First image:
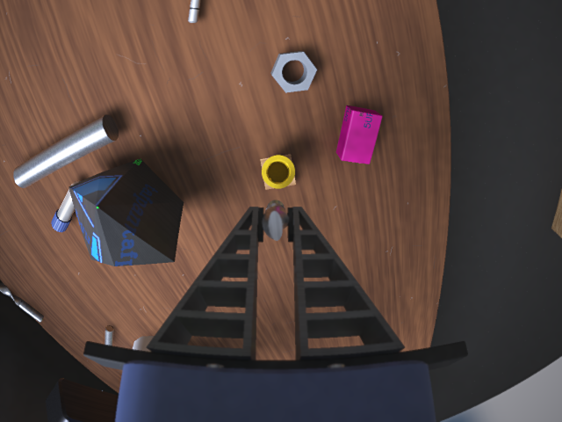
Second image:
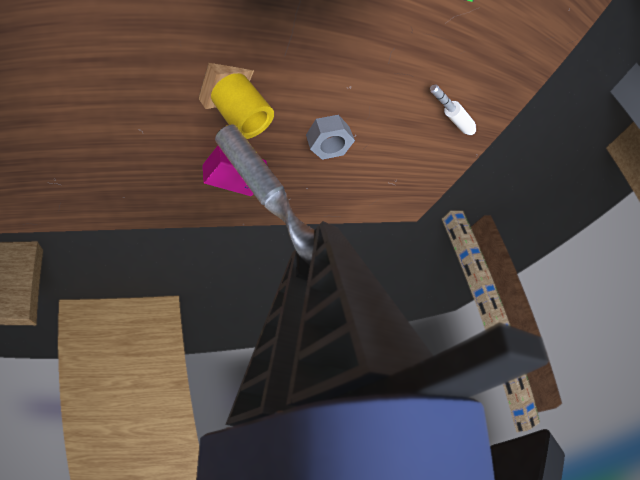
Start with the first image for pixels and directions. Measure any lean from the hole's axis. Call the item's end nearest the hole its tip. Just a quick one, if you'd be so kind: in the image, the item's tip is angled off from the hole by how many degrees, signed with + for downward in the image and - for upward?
+2°

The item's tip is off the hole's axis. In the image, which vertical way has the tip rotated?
Down

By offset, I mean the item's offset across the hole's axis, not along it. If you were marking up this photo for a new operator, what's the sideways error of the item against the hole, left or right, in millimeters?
Left, 1.8 mm

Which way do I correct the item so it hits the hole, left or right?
right

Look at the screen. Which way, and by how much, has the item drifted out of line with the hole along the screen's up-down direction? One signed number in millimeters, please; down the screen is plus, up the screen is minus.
+23.8 mm

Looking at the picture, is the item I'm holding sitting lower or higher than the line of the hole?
lower
